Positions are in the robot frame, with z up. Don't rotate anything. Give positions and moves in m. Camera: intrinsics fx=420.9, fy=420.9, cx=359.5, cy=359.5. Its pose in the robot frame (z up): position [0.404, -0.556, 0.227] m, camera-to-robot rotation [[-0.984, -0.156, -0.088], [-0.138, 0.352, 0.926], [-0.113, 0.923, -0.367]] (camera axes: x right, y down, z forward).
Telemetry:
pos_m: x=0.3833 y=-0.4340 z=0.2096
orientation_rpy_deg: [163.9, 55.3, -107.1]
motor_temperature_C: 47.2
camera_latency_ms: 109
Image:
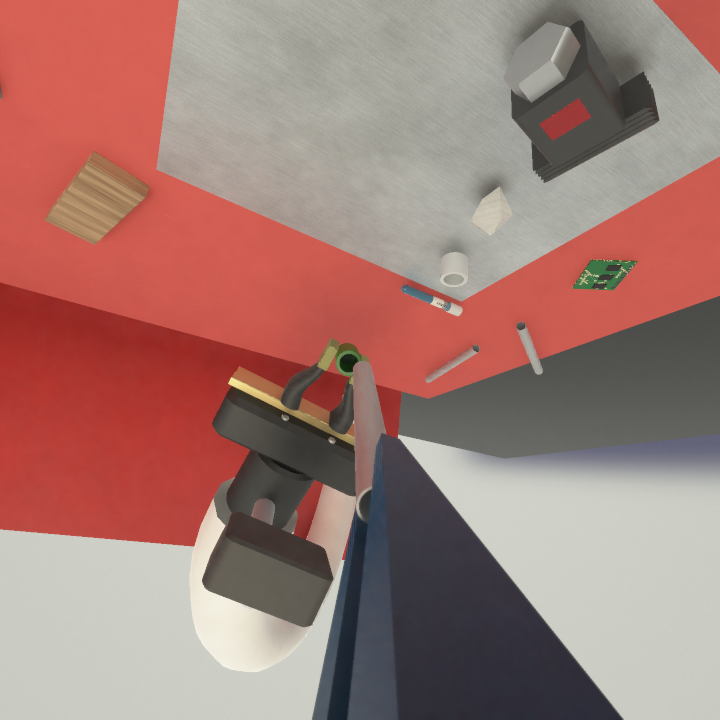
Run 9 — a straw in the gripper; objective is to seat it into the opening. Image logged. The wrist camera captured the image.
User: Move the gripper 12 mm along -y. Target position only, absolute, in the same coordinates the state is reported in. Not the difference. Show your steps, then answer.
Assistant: Now at x=0.3833 y=-0.4340 z=0.2096
Move by x=0.0000 y=-0.0120 z=0.0000
x: 0.3833 + 0.0000 = 0.3833
y: -0.4340 - 0.0120 = -0.4460
z: 0.2096 + 0.0000 = 0.2096
Final answer: x=0.3833 y=-0.4460 z=0.2096

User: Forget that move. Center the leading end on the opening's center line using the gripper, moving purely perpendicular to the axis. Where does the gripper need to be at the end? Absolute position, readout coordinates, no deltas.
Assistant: x=0.3903 y=-0.4340 z=0.2097
